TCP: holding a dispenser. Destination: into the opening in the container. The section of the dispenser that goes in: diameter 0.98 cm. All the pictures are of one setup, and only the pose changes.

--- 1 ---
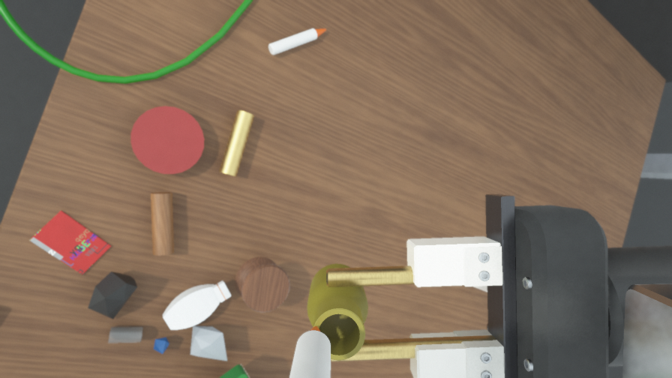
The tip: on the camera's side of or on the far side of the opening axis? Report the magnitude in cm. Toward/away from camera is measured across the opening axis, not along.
camera's side, 0.23 cm
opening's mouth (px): (338, 334)
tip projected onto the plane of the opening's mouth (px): (315, 328)

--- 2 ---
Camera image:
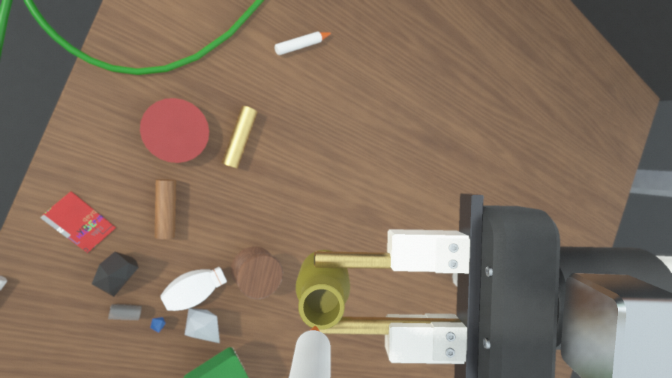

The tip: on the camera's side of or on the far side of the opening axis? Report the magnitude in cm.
far side, 0.10 cm
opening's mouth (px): (321, 307)
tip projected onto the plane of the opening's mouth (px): (317, 309)

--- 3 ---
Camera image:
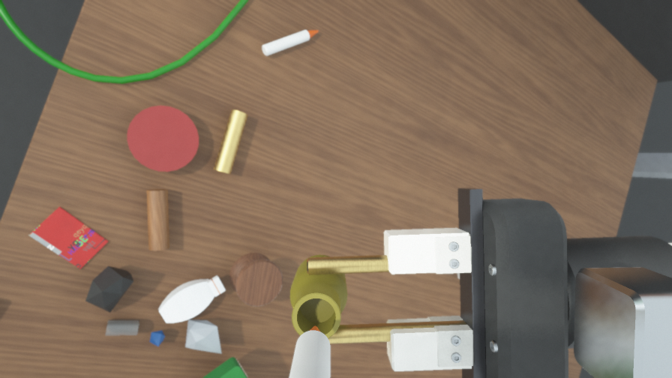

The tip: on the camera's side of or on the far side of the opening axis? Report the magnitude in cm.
0.00 cm
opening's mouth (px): (316, 317)
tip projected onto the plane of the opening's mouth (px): (316, 317)

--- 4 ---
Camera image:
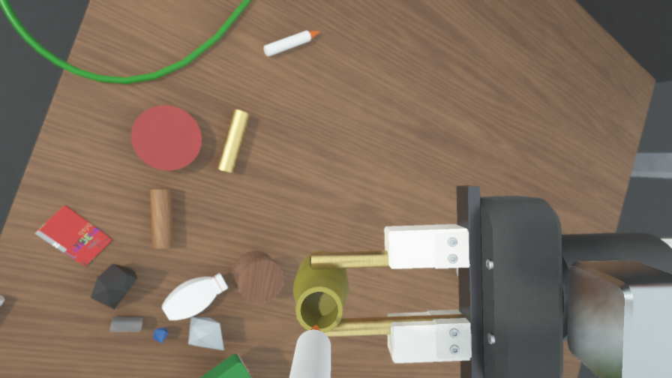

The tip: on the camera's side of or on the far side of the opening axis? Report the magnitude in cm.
far side, 0.09 cm
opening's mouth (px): (319, 310)
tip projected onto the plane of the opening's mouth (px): (317, 312)

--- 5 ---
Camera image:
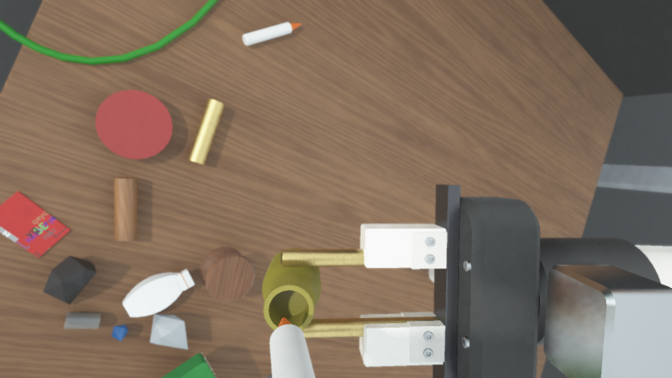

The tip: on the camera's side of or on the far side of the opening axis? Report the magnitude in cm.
far side, 0.11 cm
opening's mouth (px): (288, 310)
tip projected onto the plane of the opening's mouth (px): (285, 312)

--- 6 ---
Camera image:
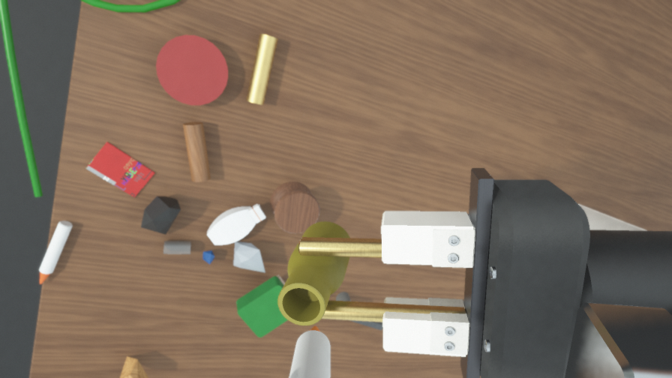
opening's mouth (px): (301, 305)
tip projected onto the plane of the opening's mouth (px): (320, 310)

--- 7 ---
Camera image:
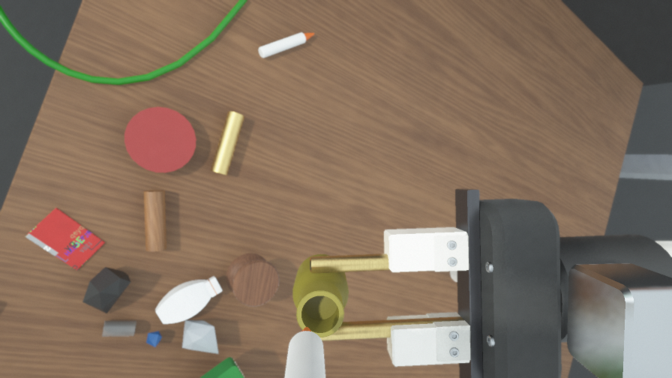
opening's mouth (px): (320, 314)
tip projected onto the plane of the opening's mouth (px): (308, 314)

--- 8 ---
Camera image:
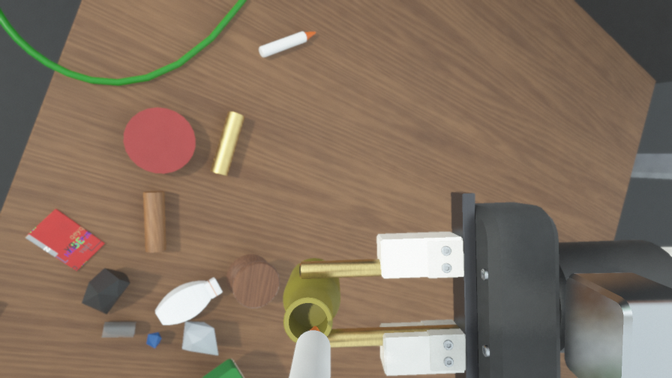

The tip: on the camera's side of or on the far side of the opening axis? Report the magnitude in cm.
camera's side, 0.24 cm
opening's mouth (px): (308, 322)
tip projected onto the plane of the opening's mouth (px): (316, 317)
